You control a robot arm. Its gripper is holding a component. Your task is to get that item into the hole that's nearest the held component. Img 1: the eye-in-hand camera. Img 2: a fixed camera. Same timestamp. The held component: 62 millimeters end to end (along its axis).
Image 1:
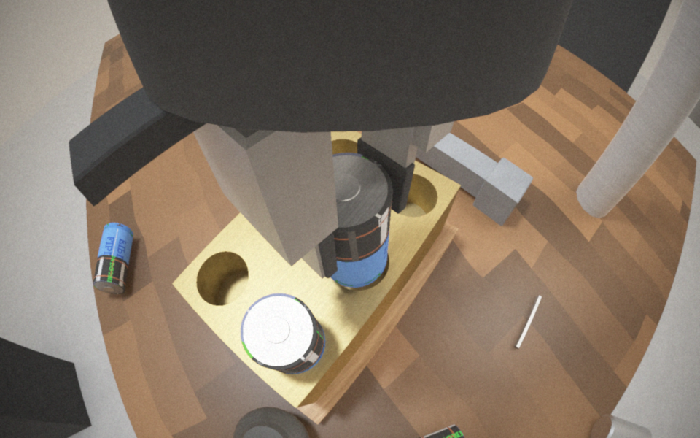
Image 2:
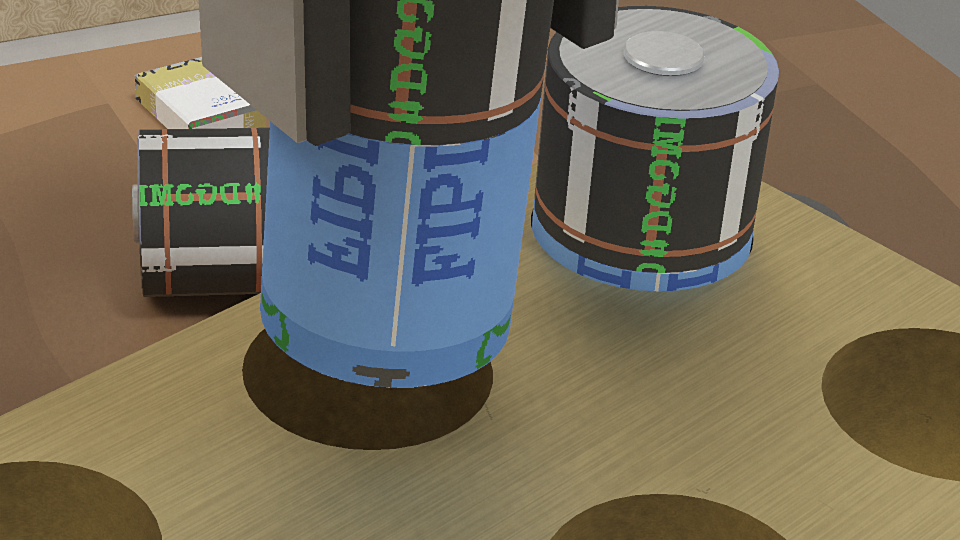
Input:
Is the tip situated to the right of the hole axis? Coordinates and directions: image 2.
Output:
yes

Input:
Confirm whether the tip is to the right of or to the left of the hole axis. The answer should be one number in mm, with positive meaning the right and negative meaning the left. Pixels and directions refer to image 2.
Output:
2.0

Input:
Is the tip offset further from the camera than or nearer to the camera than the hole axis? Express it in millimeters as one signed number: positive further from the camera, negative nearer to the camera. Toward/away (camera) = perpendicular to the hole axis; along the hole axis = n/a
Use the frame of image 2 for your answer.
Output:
1.0

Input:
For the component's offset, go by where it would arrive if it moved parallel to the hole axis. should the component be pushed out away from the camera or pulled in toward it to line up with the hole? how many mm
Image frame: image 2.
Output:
pulled in toward the camera, 1.0 mm

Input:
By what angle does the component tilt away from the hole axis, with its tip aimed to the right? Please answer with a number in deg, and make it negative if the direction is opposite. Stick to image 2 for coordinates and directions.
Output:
-2

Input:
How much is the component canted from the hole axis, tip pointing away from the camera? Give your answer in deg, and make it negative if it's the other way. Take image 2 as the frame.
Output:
-2

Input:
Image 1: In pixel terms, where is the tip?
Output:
[354, 256]

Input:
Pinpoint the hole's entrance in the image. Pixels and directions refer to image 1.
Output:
[358, 261]

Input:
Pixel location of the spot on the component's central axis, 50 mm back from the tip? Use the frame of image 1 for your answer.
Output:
[346, 205]

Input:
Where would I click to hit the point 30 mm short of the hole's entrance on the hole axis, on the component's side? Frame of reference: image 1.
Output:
[357, 234]

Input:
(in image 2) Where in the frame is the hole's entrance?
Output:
[368, 370]

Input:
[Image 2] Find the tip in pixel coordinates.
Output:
[385, 316]

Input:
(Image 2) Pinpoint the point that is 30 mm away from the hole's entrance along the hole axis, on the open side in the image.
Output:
[375, 179]

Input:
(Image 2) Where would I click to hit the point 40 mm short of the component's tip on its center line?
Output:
[411, 43]

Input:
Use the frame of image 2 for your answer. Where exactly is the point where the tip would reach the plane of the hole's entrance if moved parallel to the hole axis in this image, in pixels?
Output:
[383, 366]

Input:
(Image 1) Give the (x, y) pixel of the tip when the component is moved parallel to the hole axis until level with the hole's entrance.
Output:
[355, 263]

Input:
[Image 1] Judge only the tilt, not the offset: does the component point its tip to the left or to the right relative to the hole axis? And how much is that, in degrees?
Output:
right, 2 degrees

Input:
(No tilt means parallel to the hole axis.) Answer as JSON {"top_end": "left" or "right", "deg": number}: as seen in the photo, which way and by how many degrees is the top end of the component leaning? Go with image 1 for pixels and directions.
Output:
{"top_end": "left", "deg": 2}
